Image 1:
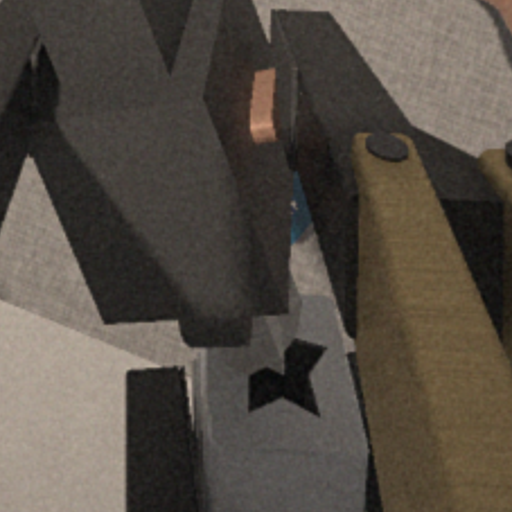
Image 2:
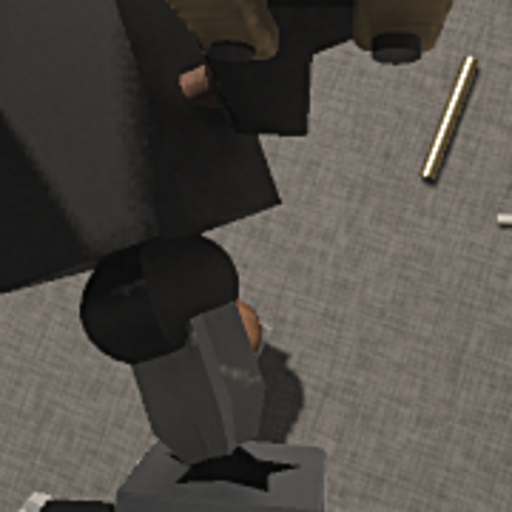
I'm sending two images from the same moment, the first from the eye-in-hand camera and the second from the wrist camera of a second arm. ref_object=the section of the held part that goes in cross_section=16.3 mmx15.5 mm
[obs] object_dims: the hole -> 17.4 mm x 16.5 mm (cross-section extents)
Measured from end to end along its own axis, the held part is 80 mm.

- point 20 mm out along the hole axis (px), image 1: x=283, y=262
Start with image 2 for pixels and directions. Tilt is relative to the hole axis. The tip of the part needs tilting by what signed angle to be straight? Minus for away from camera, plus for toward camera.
-4.4°
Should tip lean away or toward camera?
away
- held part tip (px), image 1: x=267, y=347
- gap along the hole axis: 2.0 mm
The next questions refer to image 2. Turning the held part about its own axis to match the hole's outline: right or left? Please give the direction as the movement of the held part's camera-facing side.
right
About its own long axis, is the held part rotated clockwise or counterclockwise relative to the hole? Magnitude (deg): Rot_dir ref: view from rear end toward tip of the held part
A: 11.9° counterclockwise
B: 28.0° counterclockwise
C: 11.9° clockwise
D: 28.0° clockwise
C
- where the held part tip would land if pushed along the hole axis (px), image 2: x=219, y=464
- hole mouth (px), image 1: x=277, y=362
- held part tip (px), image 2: x=219, y=449
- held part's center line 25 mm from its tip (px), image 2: x=160, y=271
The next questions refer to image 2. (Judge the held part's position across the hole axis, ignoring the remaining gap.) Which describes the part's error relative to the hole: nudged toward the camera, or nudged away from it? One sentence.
It's nudged away from the camera.
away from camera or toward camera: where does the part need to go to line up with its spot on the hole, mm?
toward camera, 1.0 mm
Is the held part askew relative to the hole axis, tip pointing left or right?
right
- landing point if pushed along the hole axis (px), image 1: x=267, y=356
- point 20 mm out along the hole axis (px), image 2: x=236, y=315
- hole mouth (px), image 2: x=230, y=467
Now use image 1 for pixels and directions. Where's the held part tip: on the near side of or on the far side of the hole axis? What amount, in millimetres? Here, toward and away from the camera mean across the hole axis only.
far side, 0.4 mm
